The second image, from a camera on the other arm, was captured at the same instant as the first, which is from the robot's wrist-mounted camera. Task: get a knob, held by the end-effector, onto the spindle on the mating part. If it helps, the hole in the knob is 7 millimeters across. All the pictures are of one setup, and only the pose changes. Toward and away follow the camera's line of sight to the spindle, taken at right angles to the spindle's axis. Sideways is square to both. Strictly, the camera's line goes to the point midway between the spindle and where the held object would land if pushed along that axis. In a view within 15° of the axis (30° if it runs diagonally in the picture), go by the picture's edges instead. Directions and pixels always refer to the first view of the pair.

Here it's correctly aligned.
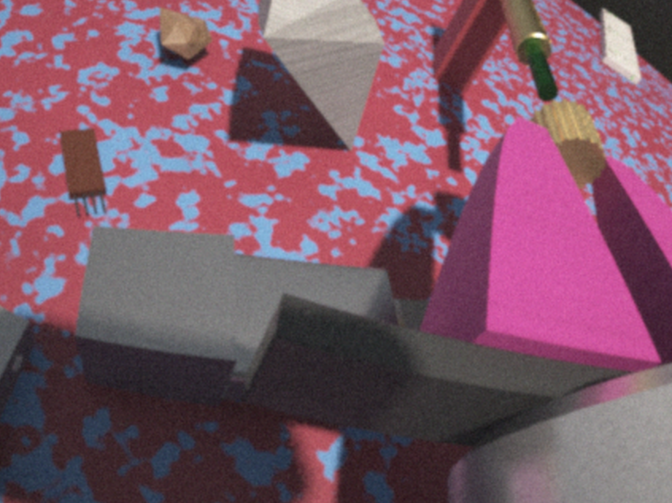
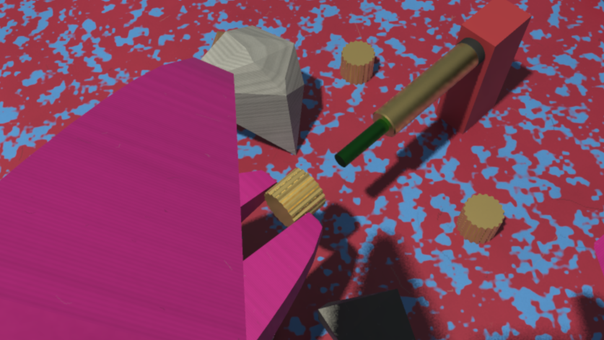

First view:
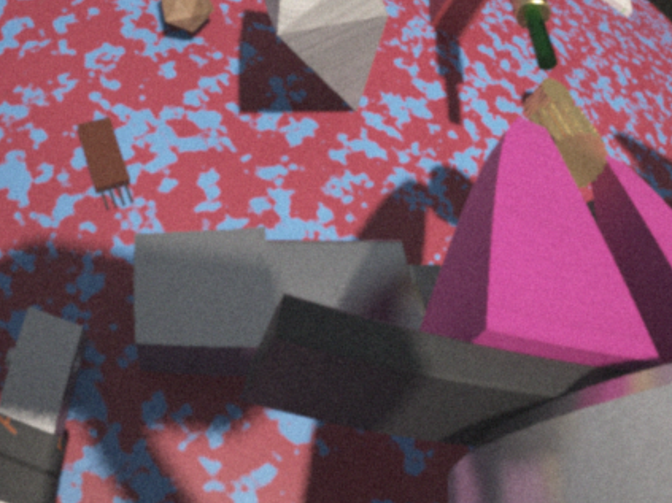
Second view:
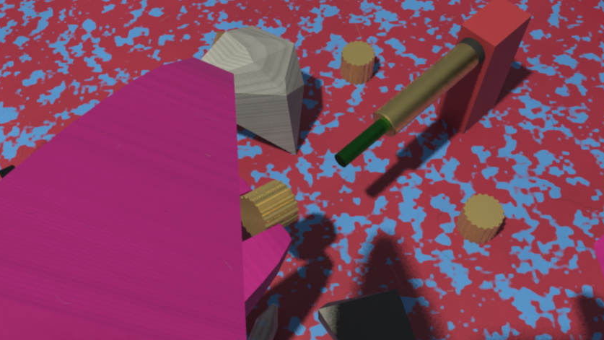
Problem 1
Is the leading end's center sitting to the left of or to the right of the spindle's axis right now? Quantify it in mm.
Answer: Left, 3 mm
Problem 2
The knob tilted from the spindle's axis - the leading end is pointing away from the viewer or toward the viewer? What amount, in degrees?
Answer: Away, 14.2°
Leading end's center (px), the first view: (555, 129)
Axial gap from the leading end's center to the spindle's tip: 29 mm

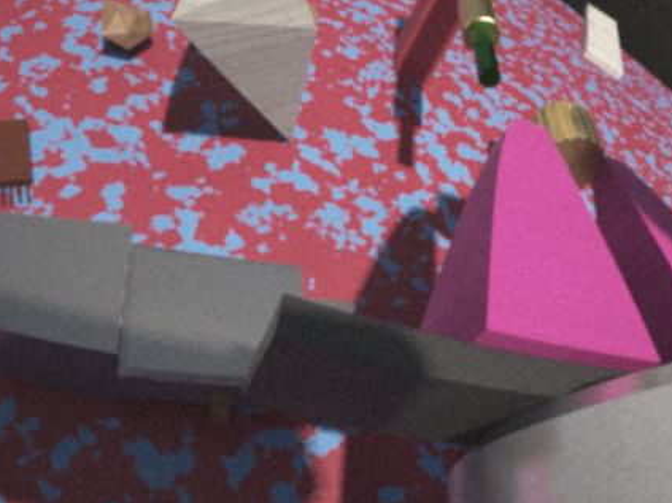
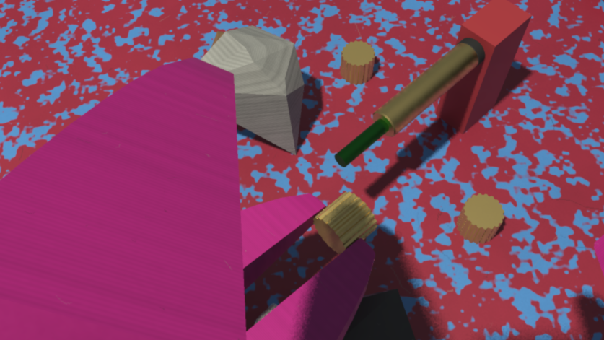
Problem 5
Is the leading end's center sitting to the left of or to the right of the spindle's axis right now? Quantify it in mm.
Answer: Right, 16 mm
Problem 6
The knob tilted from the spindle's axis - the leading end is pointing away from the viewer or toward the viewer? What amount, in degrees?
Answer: Away, 0.9°
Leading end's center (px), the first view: (560, 127)
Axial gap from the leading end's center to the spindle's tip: 11 mm

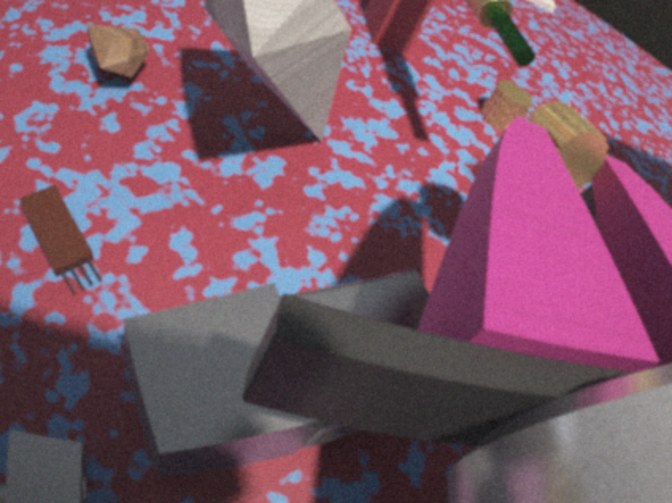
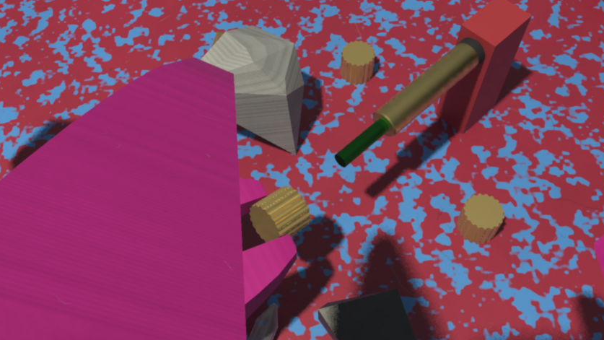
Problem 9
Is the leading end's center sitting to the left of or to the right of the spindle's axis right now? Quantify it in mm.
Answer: Left, 6 mm
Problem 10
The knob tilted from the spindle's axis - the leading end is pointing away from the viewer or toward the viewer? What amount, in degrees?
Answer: Away, 8.3°
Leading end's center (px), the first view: (547, 130)
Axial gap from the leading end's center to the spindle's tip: 26 mm

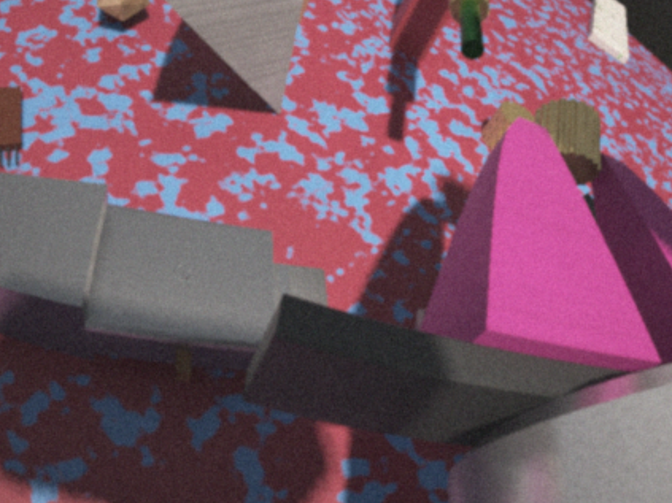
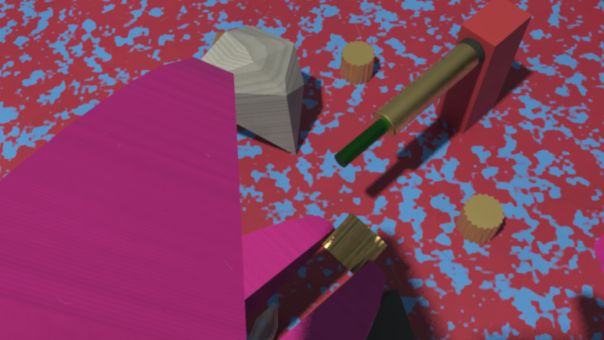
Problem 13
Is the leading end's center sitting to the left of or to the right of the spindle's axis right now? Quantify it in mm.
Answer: Right, 22 mm
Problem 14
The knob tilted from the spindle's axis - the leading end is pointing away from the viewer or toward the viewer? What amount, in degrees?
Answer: Toward, 15.1°
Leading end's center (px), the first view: (567, 118)
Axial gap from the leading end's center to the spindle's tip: 14 mm
